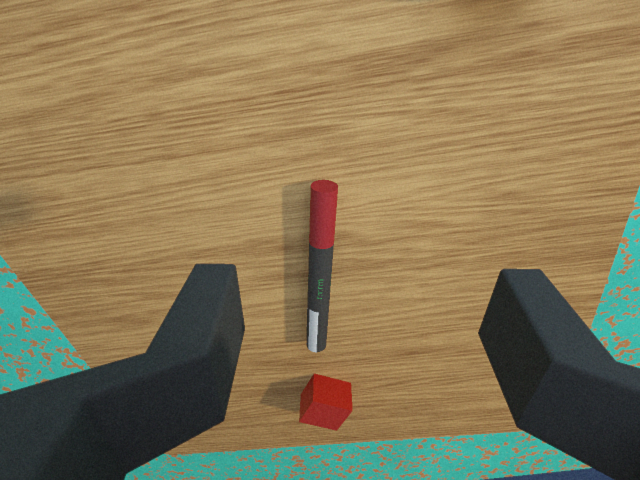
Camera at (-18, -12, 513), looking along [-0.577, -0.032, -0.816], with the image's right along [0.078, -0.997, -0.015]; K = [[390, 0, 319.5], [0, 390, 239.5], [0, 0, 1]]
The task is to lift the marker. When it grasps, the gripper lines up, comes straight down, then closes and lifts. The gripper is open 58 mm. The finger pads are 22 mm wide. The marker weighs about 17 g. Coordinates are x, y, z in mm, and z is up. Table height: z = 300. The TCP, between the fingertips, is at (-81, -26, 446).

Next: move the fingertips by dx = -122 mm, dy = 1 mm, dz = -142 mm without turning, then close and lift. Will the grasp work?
Yes.
